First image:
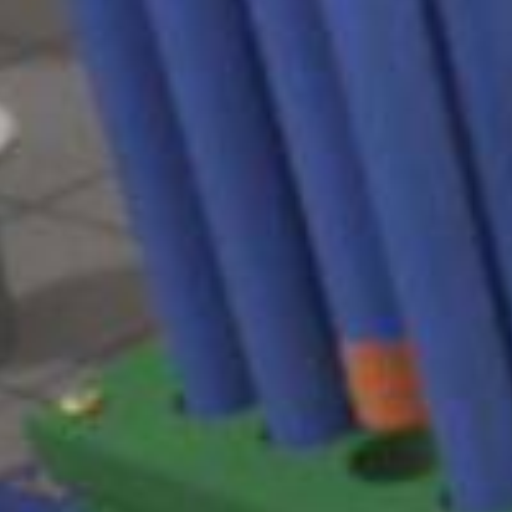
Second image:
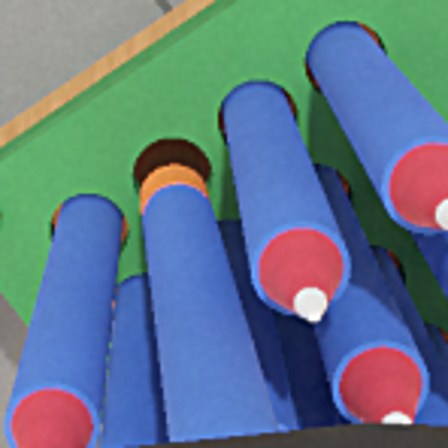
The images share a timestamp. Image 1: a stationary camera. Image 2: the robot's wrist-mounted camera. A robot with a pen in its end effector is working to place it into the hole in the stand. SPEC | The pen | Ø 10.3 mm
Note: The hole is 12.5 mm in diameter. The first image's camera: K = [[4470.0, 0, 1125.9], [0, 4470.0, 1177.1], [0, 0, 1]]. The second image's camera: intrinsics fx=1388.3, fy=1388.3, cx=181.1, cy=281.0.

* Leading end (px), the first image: [403, 414]
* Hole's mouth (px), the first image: [399, 456]
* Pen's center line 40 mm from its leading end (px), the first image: [322, 102]
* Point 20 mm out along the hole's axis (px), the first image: [360, 309]
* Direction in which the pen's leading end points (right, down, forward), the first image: [0.14, 0.78, 0.61]
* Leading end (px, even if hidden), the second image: [173, 196]
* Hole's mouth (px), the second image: [172, 176]
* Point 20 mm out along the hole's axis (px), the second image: [172, 211]
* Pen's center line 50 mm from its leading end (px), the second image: [197, 308]
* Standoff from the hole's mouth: 5 mm
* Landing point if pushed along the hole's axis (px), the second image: [173, 187]
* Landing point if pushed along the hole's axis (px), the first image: [413, 451]
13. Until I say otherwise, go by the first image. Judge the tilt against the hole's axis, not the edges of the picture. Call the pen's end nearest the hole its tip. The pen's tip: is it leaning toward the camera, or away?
toward
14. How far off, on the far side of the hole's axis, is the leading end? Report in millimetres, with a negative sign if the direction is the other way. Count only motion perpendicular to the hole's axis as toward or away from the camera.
0
